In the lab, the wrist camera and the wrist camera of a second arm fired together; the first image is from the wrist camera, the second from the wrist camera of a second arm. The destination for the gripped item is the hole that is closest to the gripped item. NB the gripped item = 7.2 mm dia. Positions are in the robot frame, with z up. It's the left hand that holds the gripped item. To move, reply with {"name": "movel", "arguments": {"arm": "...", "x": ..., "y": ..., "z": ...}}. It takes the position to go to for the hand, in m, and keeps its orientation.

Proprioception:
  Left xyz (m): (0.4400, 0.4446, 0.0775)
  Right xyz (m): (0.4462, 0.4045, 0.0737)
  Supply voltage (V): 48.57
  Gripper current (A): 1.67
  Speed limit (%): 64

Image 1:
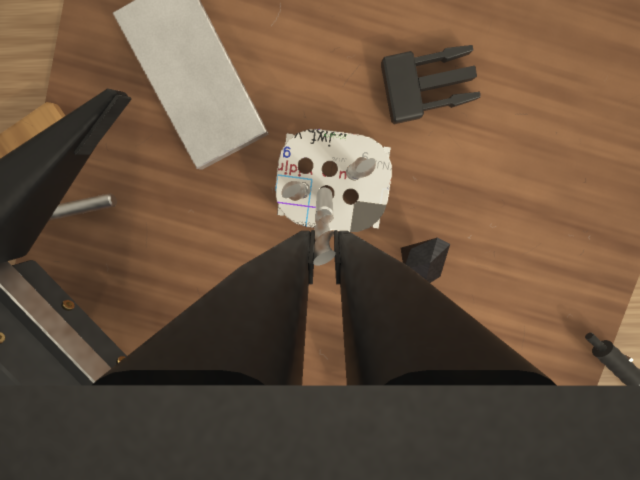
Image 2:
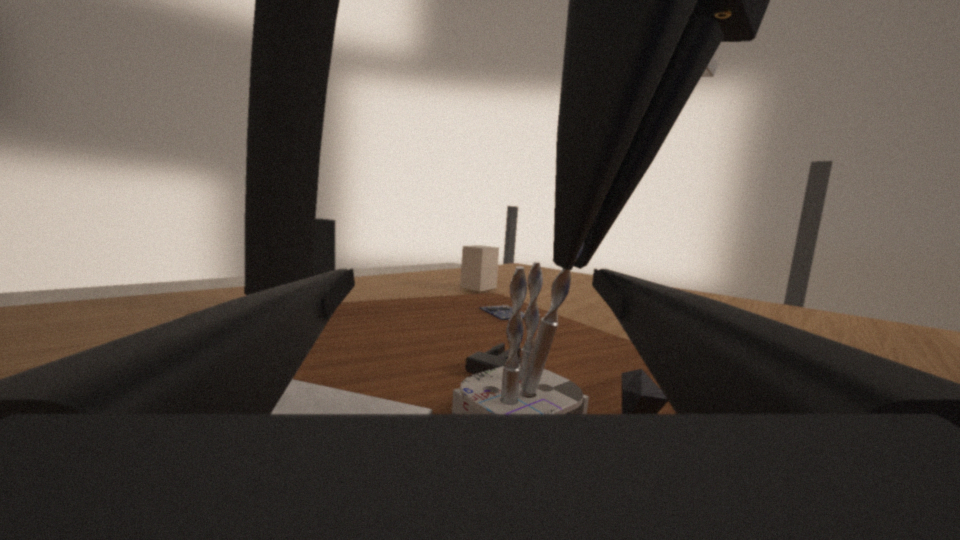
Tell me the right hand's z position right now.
0.0737

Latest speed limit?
64%
